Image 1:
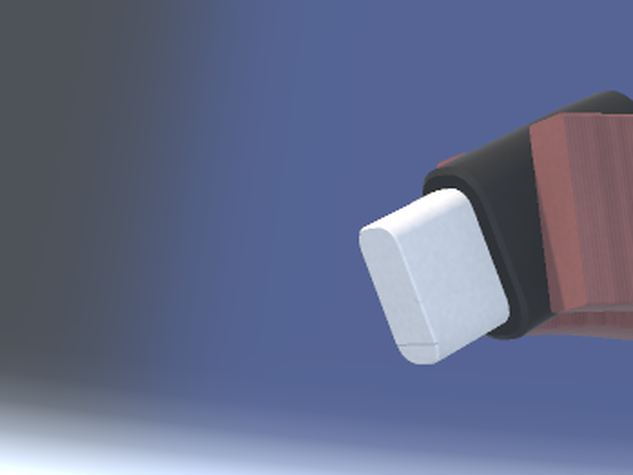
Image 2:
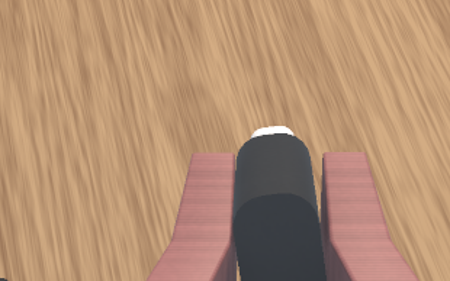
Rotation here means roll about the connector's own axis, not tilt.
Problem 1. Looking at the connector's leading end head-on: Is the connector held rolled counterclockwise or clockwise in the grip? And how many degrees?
Clockwise, 7 deg

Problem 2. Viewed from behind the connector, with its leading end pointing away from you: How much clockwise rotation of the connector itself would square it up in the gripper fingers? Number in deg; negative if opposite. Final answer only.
7

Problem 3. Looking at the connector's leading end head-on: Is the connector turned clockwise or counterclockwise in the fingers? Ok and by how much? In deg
Clockwise, 7 deg

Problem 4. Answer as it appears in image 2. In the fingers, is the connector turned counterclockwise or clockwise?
Counterclockwise
